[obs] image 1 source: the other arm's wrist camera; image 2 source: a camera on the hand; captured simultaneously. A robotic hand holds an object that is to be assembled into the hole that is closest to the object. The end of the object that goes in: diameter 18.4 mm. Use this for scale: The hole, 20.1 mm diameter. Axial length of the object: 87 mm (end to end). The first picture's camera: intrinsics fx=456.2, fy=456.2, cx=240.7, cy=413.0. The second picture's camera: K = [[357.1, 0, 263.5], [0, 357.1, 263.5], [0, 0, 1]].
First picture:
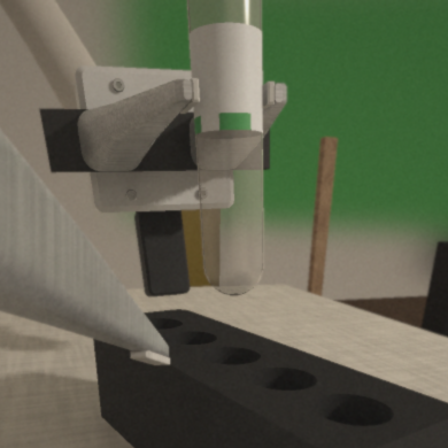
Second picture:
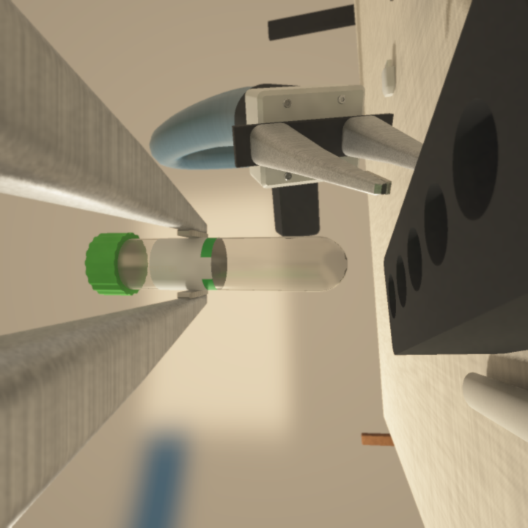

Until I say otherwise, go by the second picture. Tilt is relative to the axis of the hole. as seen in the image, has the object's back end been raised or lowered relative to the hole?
it's been raised.
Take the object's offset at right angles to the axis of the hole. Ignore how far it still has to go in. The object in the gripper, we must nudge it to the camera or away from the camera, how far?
To the camera, 2 mm.
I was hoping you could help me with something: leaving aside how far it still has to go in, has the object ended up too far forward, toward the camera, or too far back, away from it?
back
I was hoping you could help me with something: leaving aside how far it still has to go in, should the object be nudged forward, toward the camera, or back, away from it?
forward
